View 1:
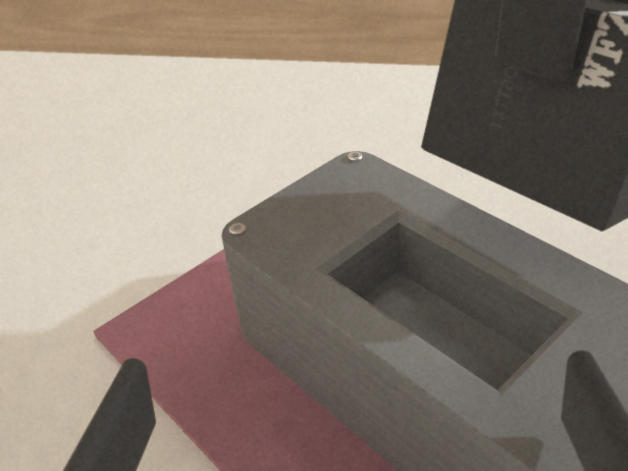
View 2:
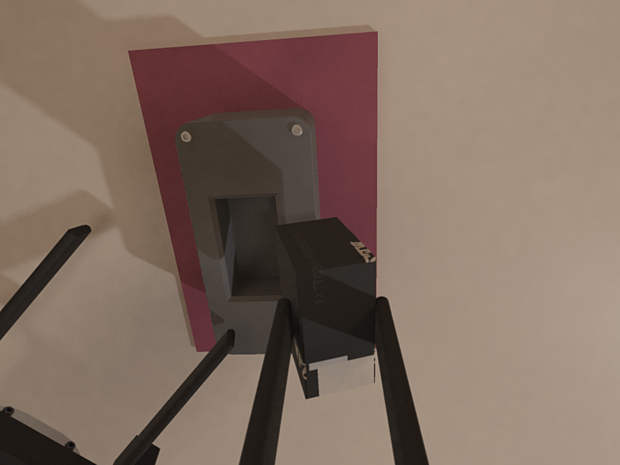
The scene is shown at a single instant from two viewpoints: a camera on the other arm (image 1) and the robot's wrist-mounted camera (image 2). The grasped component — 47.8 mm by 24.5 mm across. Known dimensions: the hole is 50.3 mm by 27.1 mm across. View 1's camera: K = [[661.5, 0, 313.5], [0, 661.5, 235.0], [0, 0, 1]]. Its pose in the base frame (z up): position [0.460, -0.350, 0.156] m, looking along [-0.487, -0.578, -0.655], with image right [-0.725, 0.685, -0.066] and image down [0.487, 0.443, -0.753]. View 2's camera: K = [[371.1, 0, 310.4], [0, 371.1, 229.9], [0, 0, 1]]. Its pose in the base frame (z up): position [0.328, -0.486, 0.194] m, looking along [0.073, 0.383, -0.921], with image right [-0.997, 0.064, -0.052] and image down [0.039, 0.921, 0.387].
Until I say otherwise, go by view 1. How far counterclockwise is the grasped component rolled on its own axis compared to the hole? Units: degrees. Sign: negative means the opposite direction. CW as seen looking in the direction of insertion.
-1
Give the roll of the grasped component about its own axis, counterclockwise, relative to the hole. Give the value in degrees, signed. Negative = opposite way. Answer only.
-1
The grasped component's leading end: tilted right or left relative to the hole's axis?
left
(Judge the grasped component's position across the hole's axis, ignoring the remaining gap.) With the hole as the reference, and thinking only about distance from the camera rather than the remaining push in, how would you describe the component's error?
Further from the camera than the target
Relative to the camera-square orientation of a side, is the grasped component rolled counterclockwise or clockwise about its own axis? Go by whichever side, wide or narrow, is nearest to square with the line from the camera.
clockwise
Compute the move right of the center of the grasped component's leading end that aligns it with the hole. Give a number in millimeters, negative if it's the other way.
-16.6
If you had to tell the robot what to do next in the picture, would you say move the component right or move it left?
I'd say move it left.
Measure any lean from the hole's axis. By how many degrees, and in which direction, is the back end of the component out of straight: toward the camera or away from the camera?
15°, away from the camera
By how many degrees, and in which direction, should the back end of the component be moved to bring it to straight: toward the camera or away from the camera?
15°, toward the camera
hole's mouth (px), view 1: [442, 289]
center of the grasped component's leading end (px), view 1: [530, 177]
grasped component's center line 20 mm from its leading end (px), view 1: [557, 95]
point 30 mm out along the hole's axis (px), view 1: [450, 187]
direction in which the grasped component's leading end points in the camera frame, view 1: [-0.14, 0.87, 0.47]
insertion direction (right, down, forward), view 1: [0.07, 0.75, 0.65]
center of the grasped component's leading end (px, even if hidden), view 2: [309, 275]
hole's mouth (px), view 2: [251, 251]
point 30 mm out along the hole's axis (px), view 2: [235, 285]
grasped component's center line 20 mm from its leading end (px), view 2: [322, 300]
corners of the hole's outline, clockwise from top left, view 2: [213, 200], [274, 197], [285, 297], [230, 298]
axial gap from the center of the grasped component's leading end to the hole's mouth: 18.7 mm
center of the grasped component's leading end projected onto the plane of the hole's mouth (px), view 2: [311, 254]
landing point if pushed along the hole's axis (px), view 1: [519, 237]
